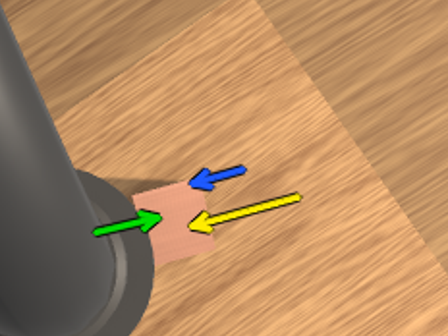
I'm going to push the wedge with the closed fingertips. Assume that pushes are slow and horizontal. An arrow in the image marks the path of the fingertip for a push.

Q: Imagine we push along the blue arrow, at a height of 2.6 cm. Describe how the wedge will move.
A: It slides, and turns counterclockwise by about 15° (seen from above).
